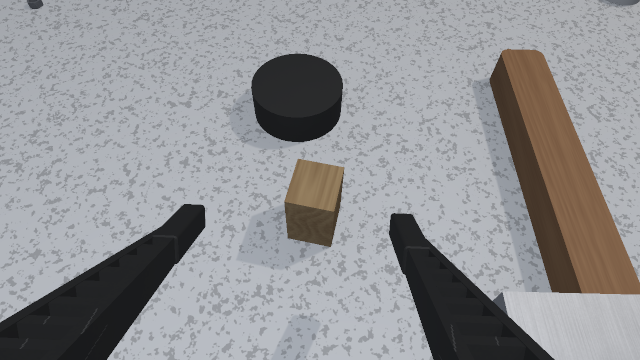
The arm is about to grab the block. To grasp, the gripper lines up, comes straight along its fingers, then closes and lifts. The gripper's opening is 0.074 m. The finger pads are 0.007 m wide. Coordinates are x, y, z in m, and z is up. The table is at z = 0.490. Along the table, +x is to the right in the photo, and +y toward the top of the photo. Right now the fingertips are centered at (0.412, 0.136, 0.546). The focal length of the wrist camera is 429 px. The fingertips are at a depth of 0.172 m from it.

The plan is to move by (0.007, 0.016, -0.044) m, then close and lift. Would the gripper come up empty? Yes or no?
Yes
